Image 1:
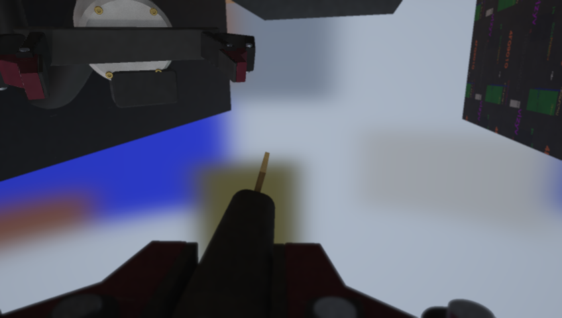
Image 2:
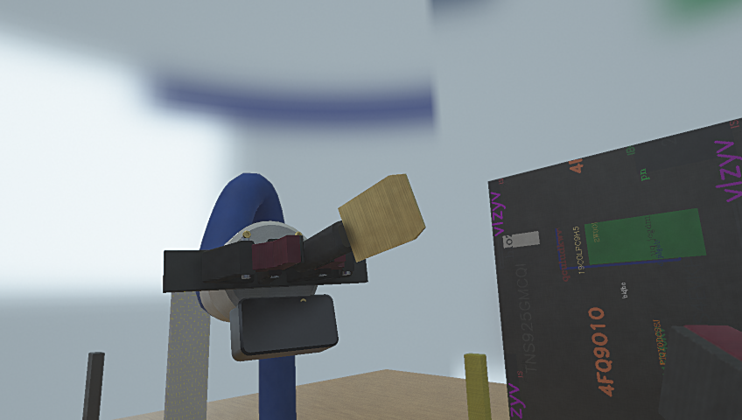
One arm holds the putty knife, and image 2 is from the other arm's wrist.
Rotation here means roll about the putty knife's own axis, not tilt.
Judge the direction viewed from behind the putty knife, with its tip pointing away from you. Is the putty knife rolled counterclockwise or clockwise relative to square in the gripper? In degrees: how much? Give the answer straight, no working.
15° clockwise
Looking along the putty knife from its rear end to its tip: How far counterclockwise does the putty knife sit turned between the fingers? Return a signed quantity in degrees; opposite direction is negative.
-15
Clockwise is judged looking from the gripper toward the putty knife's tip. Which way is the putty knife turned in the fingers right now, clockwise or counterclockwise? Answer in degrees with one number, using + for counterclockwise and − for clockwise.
-15
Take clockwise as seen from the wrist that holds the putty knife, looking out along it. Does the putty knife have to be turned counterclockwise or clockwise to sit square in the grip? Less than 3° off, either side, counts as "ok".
Counterclockwise
